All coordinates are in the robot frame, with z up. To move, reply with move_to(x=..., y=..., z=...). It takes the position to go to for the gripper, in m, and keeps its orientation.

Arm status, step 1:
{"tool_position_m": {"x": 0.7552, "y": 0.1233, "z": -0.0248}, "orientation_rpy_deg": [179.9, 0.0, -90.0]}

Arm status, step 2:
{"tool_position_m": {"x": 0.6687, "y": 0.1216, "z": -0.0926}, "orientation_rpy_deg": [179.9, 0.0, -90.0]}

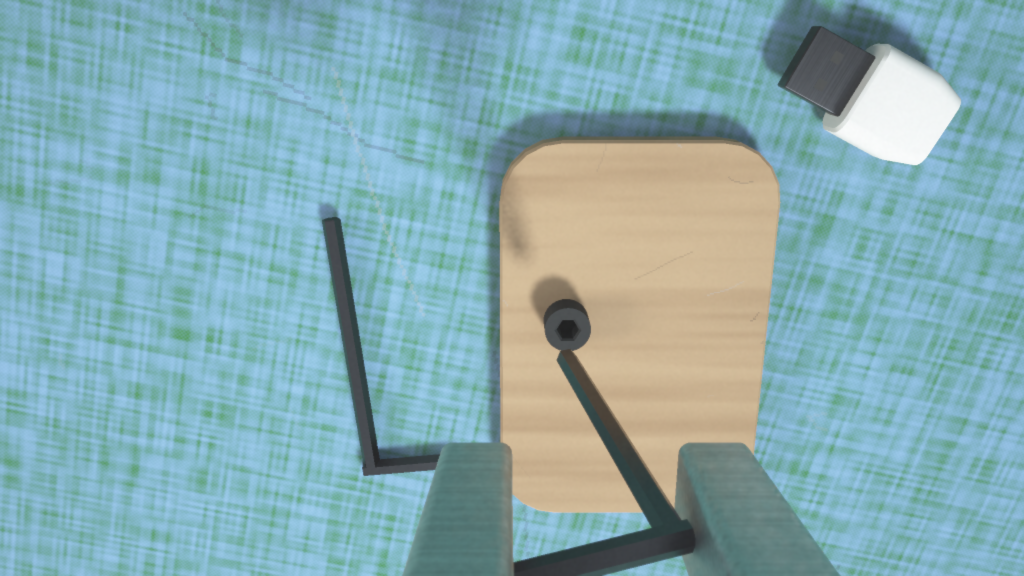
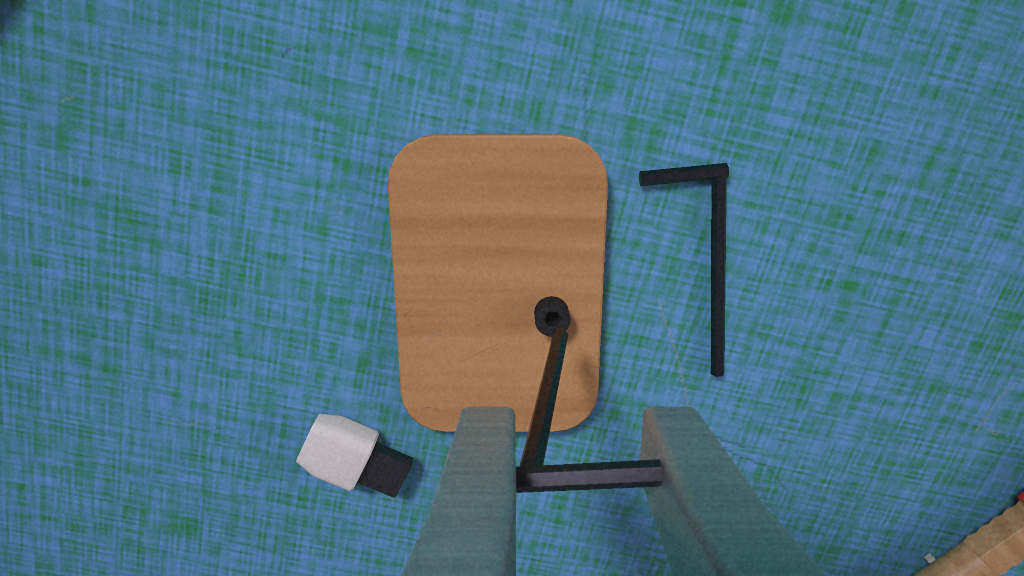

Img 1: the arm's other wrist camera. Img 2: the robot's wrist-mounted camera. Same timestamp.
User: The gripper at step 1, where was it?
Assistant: {"x": 0.7552, "y": 0.1233, "z": -0.0248}

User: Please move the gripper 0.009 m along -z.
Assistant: move_to(x=0.6687, y=0.1216, z=-0.1016)
